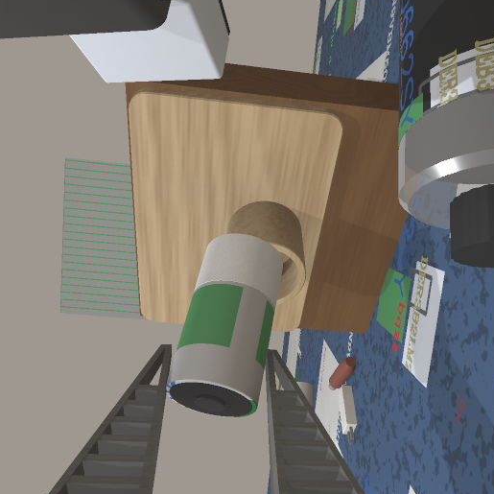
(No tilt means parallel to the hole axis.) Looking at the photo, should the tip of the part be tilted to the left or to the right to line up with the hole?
To the left.
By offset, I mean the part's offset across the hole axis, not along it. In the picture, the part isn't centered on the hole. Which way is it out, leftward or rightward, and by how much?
Leftward, 7 mm
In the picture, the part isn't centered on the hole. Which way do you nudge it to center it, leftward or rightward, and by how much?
Rightward, 7 mm
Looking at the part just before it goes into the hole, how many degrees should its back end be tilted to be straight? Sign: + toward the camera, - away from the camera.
+16°
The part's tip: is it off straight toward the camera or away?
Toward, by 16°.
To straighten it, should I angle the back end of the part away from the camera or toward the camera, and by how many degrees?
Toward the camera, 16 degrees
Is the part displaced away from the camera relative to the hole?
No
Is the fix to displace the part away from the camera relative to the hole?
Yes
